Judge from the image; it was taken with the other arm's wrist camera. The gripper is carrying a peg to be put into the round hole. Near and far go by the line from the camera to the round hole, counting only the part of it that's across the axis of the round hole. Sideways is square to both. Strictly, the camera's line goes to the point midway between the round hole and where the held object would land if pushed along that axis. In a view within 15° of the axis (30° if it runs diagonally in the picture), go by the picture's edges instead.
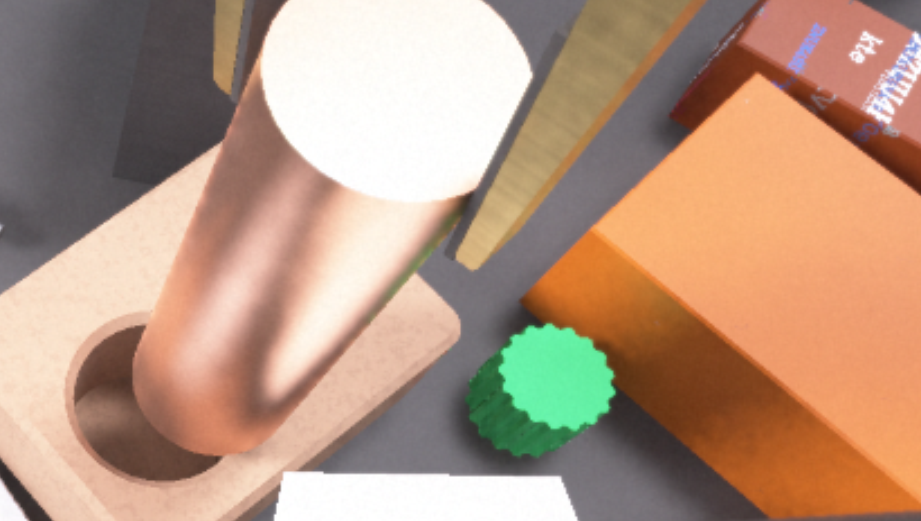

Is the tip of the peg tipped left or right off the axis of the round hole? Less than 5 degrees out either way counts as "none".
none
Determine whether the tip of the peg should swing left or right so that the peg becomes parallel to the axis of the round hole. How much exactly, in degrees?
2 degrees right
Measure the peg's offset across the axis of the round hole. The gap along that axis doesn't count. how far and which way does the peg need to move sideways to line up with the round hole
7.5 mm left
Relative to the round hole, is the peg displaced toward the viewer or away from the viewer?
Away from the viewer
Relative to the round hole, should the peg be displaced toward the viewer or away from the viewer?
Toward the viewer
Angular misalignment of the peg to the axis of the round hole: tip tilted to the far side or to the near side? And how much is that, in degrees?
2 degrees to the far side
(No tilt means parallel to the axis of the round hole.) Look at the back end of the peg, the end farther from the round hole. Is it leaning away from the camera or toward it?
Toward it
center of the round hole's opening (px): (160, 396)
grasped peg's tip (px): (213, 378)
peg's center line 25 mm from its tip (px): (249, 320)
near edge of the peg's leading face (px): (180, 446)
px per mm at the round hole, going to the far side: 4.7
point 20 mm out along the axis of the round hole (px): (180, 350)
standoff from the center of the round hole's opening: 6.2 mm
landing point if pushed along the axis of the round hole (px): (206, 391)
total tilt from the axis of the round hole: 2 degrees
